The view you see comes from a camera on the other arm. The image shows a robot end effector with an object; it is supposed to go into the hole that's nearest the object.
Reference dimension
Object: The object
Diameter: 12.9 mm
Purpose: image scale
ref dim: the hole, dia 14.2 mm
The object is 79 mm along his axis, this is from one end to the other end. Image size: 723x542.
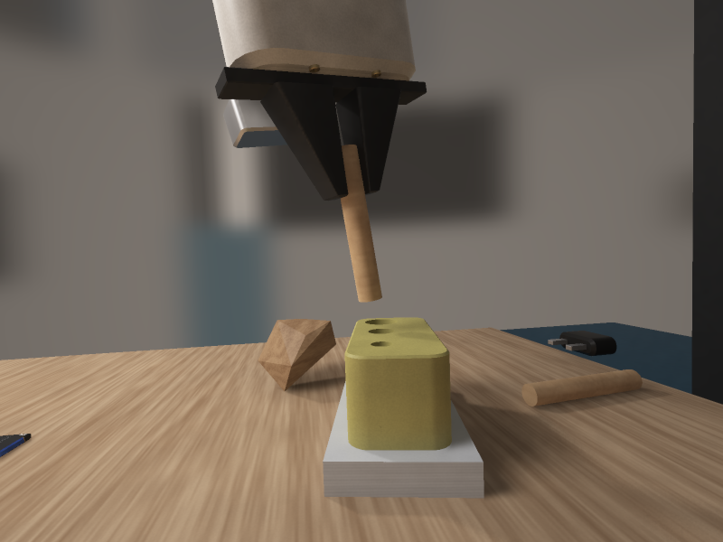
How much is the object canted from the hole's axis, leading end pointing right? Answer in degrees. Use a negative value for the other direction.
7.6
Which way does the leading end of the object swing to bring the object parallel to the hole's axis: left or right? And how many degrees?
Left, 7.6°
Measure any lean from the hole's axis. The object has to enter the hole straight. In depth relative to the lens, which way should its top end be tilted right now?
Away from the lens
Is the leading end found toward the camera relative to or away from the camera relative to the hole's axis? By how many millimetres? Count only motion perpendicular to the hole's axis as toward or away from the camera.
Can't tell exactly from this view: probably between 6.0 mm toward and 6.0 mm away. A closer look or another angle would help.
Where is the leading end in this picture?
(370, 299)
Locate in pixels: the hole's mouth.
(381, 331)
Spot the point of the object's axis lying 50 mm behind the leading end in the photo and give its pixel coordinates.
(354, 206)
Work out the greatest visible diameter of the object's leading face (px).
24 px
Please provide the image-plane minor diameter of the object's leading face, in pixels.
5 px
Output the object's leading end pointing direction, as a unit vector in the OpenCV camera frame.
[0.17, 0.97, 0.14]
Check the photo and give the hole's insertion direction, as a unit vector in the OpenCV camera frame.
[0.04, 1.00, 0.05]
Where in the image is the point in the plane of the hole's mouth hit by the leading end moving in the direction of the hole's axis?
(371, 330)
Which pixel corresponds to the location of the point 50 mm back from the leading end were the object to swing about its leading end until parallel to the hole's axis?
(367, 205)
